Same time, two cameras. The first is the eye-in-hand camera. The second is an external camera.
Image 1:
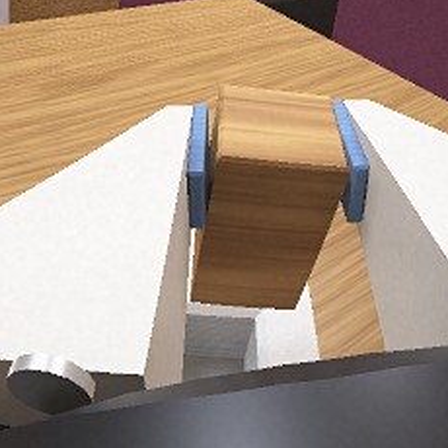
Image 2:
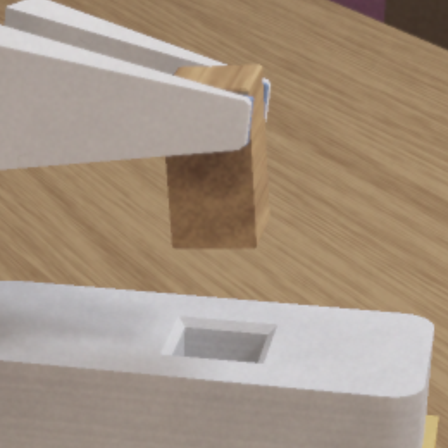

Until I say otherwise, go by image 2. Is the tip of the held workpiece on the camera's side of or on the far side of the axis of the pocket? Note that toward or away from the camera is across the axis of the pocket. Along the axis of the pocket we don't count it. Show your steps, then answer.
Image 2: tip at (221, 234), pocket at (219, 339)
Image 1: tip at (242, 268), pocket at (213, 344)
Let g be the gap along the axis, d the offset away from image 2's camera, and s the offset to the right in image 2
s ≈ -0.5 mm
In image 2 it looks 23.9 mm out along the axis: 0.92 g + 0.39 d = 23.9
In image 1 it looks 2.4 mm across the axis (right is positive): -0.96 d - 0.29 s = 2.4
Solving: g = 27.0 mm, d = -2.3 mm
Final answer: Camera's side
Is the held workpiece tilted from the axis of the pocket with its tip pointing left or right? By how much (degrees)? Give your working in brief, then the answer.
Tip at (221, 234)
30 mm back along its center line: (213, 106)
If it were straight, that would be at (226, 105)
The difference has a component of 12.7 px left
At about 4.54 px/mm, that's 12.7 / 4.54 = 2.8 mm
Its top leans asin(2.8 / 30) = 5° that way, so its tip points right
Final answer: Right, 5°
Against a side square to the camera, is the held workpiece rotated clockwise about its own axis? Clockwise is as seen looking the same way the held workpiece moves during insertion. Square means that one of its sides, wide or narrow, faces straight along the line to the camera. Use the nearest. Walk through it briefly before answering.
Across its tip, its midline runs from (182, 234) to (260, 234)
Square to the camera, that would run from (182, 237) to (261, 231)
So it's rolled about 11° clockwise
Final answer: Yes
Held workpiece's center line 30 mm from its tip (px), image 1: (273, 155)
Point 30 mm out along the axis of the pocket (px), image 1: (231, 256)
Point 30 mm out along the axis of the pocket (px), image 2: (224, 218)
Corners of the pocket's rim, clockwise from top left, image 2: (185, 319), (268, 326), (256, 359), (169, 351)
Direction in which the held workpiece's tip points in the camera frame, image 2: [0.10, 0.89, 0.45]
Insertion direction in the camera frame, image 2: [0.01, 0.89, 0.45]
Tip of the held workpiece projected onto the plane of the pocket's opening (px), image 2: (217, 343)
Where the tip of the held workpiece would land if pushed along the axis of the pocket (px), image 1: (224, 345)
